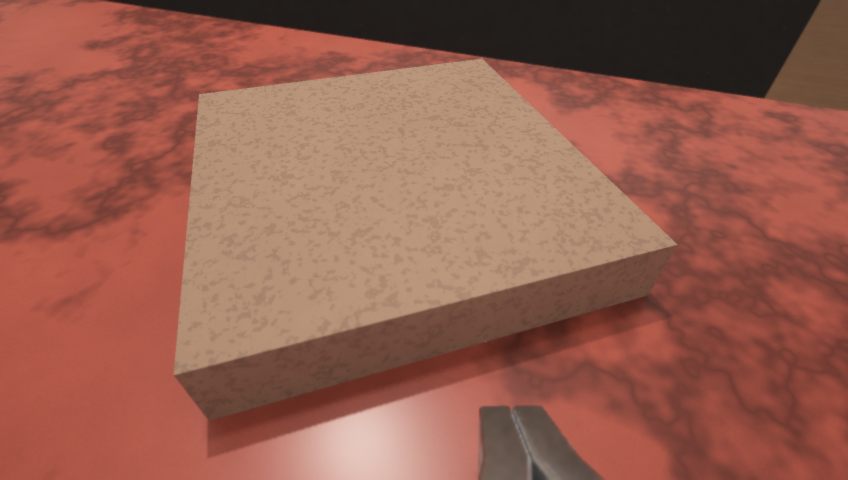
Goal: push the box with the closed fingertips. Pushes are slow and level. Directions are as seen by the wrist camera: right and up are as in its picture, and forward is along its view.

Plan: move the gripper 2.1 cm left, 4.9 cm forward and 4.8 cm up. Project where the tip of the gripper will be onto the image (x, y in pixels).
(423, 240)

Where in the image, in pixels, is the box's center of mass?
(390, 179)

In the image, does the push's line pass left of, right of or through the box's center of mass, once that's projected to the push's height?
Through it

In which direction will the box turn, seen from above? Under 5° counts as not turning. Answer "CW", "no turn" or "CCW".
no turn

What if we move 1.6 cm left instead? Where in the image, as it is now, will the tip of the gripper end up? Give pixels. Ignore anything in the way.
(442, 446)

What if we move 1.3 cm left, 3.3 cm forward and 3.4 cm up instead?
(448, 286)

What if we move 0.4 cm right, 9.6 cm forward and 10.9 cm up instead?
(477, 105)

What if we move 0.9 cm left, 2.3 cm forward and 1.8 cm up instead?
(464, 346)
